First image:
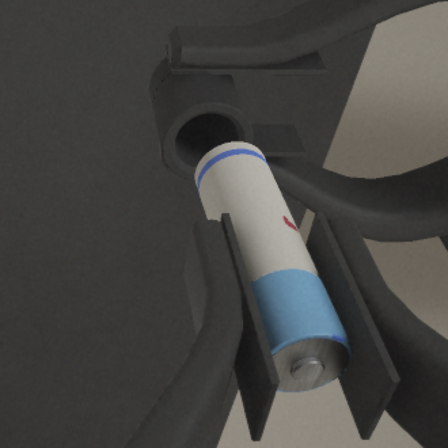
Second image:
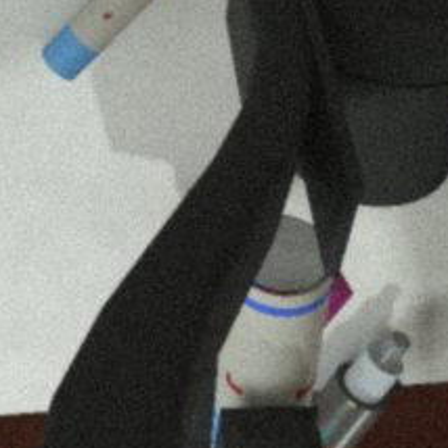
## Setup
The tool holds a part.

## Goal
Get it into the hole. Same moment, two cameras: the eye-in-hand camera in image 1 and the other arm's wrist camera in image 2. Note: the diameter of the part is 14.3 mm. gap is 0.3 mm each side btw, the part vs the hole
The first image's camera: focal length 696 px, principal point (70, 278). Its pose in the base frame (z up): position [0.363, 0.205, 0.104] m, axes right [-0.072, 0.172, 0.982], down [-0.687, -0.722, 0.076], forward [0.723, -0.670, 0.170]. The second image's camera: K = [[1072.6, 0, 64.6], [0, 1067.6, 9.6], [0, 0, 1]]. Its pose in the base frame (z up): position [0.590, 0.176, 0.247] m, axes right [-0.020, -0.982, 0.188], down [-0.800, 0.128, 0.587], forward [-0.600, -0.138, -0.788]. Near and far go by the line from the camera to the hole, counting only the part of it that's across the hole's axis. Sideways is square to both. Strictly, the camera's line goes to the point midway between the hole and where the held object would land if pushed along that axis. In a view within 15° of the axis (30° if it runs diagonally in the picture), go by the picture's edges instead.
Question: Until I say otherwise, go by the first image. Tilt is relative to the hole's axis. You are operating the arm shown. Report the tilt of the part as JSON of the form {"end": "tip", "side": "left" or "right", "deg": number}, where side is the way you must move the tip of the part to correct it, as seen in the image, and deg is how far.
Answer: {"end": "tip", "side": "right", "deg": 2}
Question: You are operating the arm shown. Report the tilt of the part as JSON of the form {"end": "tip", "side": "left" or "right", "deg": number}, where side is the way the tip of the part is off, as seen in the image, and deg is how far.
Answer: {"end": "tip", "side": "left", "deg": 2}
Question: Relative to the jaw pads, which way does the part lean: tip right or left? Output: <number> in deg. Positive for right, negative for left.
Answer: -3
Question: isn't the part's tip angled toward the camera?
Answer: yes
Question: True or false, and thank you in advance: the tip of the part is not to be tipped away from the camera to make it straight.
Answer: False
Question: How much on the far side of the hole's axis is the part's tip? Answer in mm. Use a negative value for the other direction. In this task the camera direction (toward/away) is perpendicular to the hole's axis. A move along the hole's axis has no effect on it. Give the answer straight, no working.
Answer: -6.7
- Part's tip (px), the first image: (229, 170)
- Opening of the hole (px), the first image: (207, 144)
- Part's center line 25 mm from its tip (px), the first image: (262, 254)
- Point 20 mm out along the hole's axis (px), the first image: (222, 195)
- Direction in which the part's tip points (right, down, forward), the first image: [-0.07, -0.70, 0.71]
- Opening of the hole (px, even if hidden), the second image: (362, 141)
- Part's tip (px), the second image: (281, 251)
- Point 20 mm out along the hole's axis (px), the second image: (336, 243)
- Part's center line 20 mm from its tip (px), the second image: (269, 342)
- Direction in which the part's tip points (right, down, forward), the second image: [-0.04, -0.80, -0.60]
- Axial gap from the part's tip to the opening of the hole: 21.4 mm
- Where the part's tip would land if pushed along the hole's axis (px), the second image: (302, 142)
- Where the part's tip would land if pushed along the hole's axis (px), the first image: (212, 116)
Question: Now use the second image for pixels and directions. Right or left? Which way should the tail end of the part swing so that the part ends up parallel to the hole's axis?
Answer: Left
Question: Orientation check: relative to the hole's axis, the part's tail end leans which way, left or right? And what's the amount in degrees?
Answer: 3° right
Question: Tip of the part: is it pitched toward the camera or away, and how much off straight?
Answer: Away, 2°
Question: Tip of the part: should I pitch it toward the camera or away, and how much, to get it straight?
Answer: Toward, 2°
